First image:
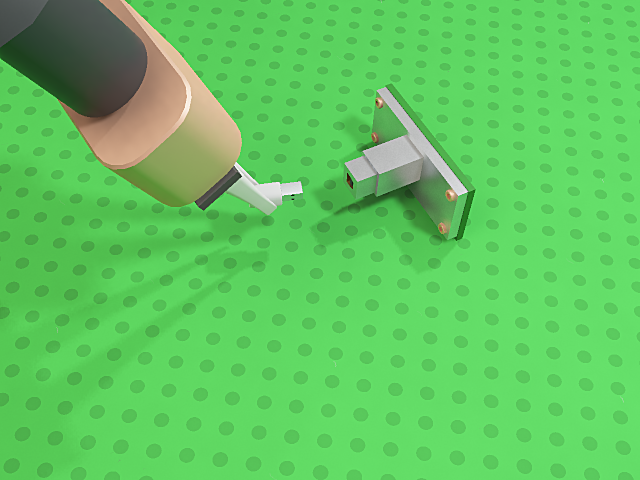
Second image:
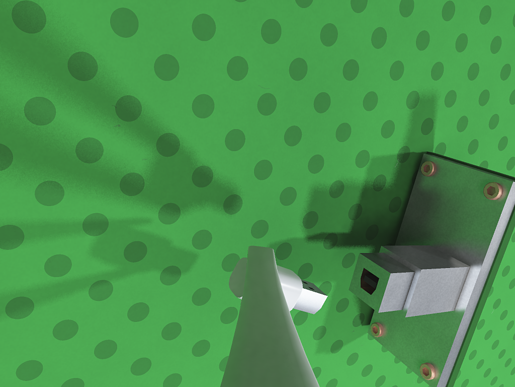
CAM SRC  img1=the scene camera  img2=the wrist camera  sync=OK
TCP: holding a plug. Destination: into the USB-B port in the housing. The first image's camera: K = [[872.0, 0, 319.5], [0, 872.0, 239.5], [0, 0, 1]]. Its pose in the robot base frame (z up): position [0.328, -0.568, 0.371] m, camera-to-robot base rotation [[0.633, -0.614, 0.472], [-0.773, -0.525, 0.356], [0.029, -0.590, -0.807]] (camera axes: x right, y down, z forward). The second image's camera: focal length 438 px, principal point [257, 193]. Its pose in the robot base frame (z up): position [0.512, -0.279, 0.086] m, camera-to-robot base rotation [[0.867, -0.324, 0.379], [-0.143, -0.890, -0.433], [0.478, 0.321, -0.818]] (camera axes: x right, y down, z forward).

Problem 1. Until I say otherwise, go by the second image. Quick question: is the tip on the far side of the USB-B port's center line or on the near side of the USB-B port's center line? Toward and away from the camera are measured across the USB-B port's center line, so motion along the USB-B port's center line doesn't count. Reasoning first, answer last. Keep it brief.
The second image: tip at [315, 299], USB-B port at [368, 282]
The first image: tip at [301, 190], USB-B port at [350, 181]
Let g be the gap along the axis, d the offset away from the second image's camera, and s the offset downward in the second image
s ≈ 4.4 mm
In the second image it looks 17.0 mm out along the axis: 0.7 g + 0.71 d - 0.01 s = 17.0
In the first image it looks -4.8 mm across the axis (down is positive): 0.93 d + 0.38 s = -4.8
Solving: g = 31.4 mm, d = -7.0 mm
Answer: Near side
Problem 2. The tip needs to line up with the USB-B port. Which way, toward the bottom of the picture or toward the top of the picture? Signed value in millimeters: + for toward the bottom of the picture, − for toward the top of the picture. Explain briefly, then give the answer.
Tip at [315, 299], USB-B port at [368, 282]
Gap along the axis ≈ 31.3 mm
Pushed straight in, it lands at [384, 293]
Its miss has a component of 12.5 px toward the bottom of the picture
Scale that way ≈ 2.85 px/mm
Offset = 12.5 / 2.85 = 4.4 mm
Answer: -4.4
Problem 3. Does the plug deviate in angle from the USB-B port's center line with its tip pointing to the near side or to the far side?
Far side
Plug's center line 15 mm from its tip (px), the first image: [275, 194]
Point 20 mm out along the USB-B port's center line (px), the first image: [319, 193]
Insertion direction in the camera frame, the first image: [0.89, -0.36, 0.29]
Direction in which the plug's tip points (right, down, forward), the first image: [0.99, -0.13, 0.11]
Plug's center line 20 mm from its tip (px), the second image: [268, 285]
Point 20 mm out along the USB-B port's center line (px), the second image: [326, 285]
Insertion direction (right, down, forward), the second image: [0.85, 0.05, 0.52]
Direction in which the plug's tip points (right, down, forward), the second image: [0.76, 0.34, 0.56]
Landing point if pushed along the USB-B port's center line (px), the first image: [350, 172]
